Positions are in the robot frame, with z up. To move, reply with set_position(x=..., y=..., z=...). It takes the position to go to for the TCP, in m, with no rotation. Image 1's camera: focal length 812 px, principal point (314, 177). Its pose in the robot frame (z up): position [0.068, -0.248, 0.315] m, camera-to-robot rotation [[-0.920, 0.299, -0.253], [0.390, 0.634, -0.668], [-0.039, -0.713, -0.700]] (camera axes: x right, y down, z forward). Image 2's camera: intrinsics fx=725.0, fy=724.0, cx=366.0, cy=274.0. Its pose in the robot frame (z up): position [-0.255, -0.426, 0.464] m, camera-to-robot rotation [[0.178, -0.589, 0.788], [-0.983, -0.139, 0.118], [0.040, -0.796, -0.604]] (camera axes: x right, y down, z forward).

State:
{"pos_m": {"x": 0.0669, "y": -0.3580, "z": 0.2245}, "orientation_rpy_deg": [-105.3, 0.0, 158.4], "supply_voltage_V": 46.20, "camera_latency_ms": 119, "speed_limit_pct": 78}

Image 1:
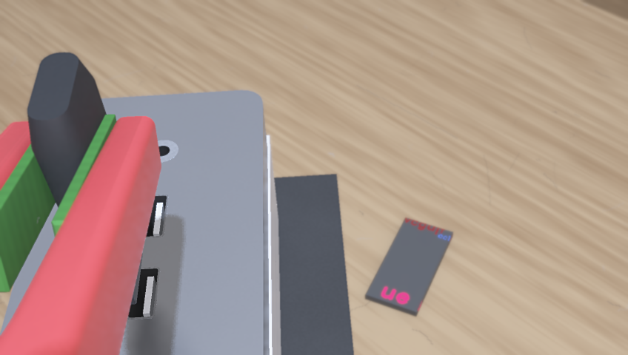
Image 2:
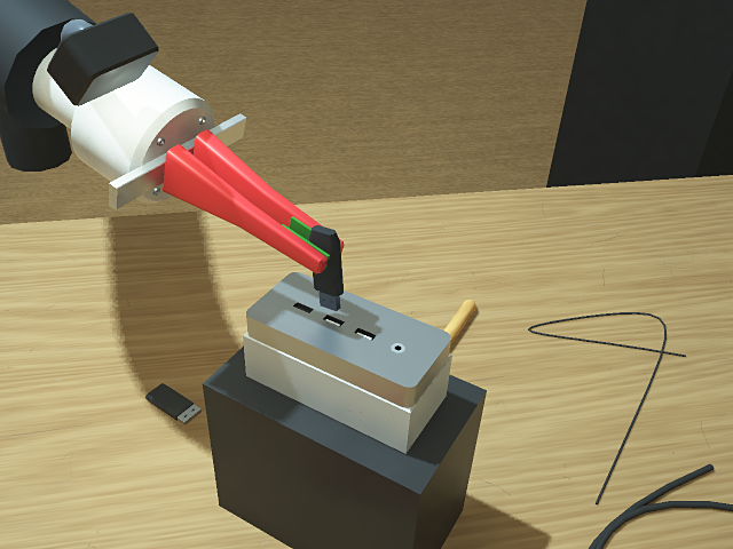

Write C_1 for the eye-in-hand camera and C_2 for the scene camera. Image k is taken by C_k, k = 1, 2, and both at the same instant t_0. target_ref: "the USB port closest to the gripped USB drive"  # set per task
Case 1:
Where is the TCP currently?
{"x": 0.0669, "y": -0.3580, "z": 0.2245}
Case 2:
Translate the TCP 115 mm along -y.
set_position(x=0.0669, y=-0.4730, z=0.2245)
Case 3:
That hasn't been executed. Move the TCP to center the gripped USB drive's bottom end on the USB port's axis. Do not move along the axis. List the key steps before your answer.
Now at {"x": 0.0669, "y": -0.3580, "z": 0.2245}
Move by {"x": -0.0021, "y": -0.0025, "z": 0.0000}
x: 0.0669 - 0.0021 = 0.0648
y: -0.3580 - 0.0025 = -0.3605
z: 0.2245 + 0.0000 = 0.2245
Answer: set_position(x=0.0648, y=-0.3605, z=0.2245)
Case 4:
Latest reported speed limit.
78%
